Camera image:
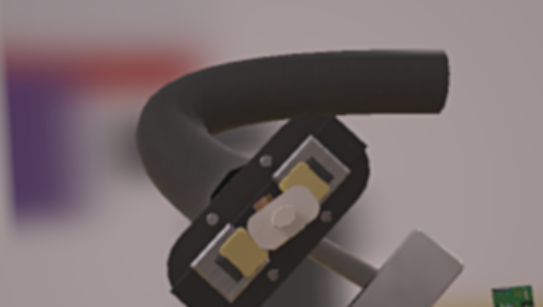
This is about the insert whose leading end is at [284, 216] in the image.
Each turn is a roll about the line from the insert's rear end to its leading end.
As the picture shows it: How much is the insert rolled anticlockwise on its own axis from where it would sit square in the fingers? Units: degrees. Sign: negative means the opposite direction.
-11

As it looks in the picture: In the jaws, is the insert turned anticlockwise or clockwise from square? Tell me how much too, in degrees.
11° clockwise
